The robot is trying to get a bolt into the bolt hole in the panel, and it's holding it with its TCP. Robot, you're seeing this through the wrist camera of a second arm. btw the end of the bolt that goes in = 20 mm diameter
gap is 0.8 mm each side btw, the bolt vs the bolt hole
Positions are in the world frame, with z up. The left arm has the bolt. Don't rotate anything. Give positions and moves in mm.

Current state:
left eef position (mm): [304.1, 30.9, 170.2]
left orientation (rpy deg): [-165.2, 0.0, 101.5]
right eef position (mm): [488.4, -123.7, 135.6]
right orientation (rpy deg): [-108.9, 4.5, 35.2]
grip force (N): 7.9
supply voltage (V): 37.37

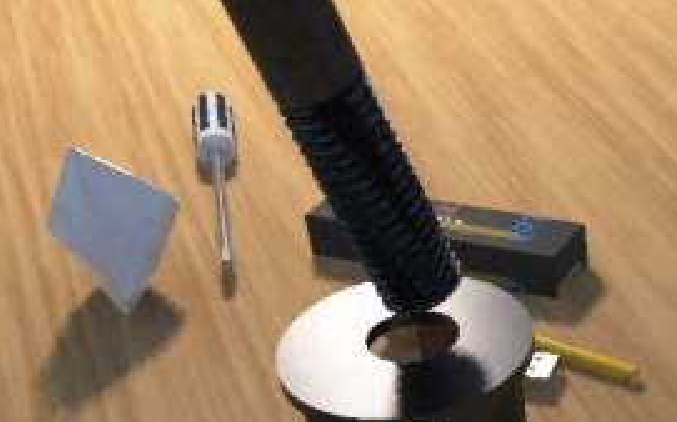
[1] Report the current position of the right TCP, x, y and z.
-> [488.4, -123.7, 135.6]
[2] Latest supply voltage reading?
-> 37.37 V
